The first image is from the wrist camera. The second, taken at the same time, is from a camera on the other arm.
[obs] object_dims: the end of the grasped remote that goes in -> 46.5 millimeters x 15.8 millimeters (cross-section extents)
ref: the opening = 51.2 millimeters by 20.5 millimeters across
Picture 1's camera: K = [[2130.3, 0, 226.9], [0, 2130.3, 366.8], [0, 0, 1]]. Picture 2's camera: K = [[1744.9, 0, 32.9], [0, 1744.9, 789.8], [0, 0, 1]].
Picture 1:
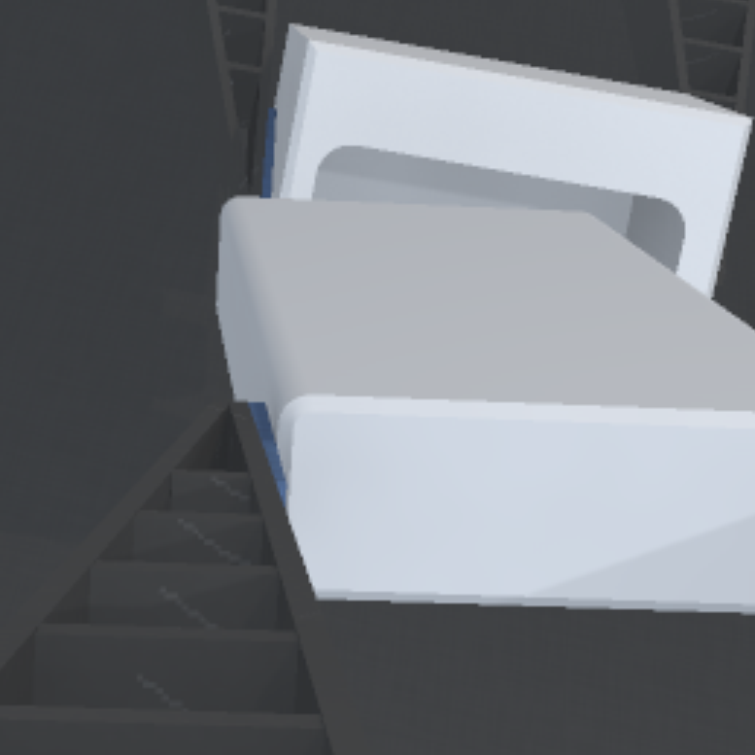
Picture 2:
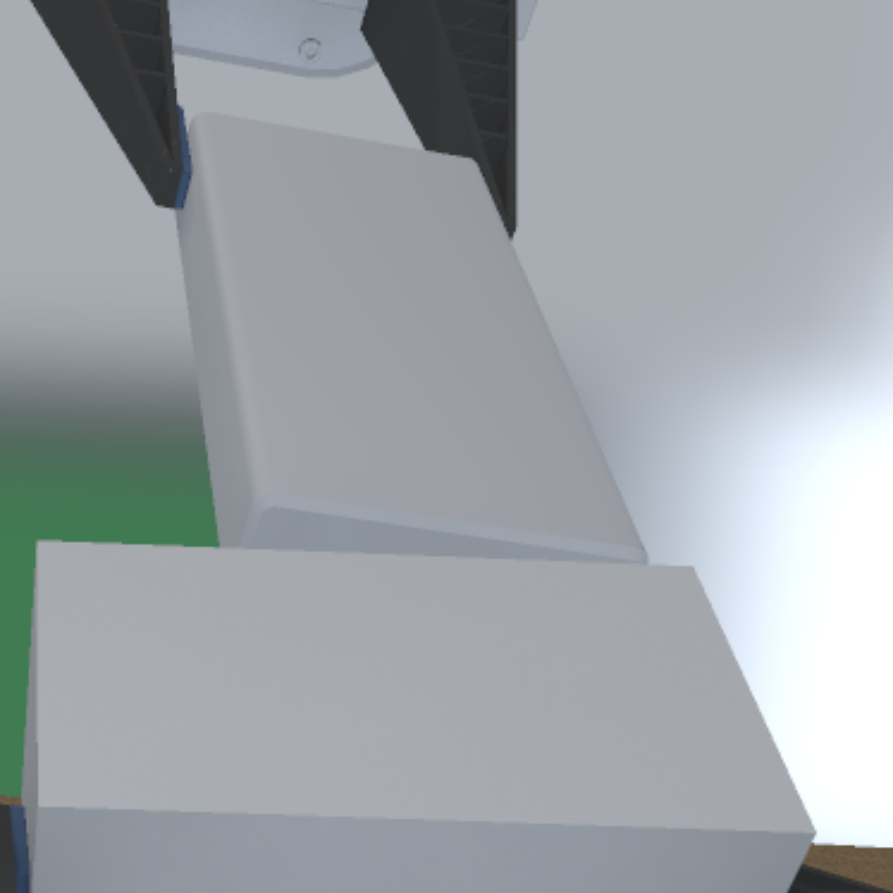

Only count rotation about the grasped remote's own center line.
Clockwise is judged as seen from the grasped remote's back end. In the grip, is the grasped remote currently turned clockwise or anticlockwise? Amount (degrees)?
0.0 degrees

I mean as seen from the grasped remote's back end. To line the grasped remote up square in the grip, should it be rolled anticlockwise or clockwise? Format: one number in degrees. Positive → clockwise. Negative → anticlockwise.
0.0

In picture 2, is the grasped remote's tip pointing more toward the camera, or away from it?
Toward

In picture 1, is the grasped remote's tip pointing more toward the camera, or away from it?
Away
